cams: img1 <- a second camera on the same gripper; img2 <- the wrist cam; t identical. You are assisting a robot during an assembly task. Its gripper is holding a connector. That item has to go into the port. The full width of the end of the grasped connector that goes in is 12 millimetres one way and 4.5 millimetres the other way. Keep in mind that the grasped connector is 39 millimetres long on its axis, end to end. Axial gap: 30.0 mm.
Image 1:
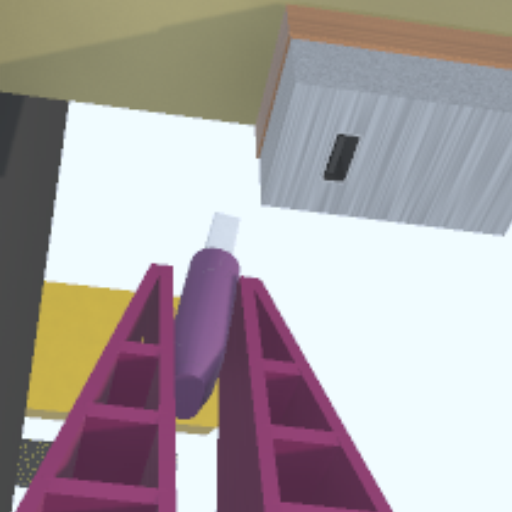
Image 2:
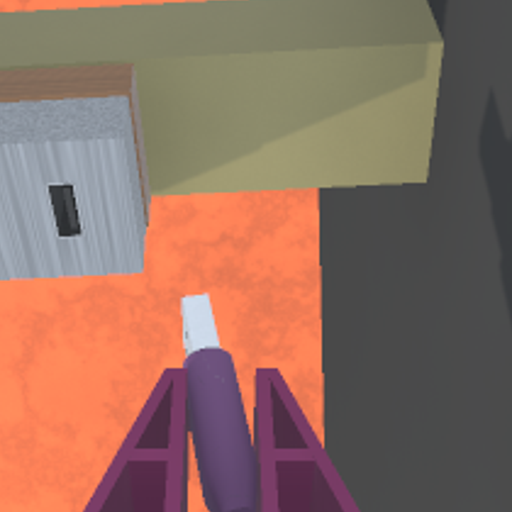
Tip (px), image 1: [219, 241]
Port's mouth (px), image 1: [340, 158]
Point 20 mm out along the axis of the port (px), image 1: [350, 227]
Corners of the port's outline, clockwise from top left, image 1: [337, 133], [360, 136], [344, 182], [322, 179]
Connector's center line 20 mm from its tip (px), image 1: [203, 312]
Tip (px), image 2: [195, 317]
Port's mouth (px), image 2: [65, 210]
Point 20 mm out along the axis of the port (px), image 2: [53, 277]
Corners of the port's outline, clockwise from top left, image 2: [47, 185], [72, 184], [82, 235], [58, 236]
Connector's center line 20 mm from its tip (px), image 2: [215, 413]
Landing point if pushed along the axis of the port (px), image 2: [196, 212]
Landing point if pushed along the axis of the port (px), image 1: [219, 134]
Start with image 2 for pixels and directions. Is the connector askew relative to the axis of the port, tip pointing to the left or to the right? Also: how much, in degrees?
11° left
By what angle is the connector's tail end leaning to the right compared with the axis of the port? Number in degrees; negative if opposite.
+11
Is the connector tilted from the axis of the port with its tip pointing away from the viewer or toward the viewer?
Toward
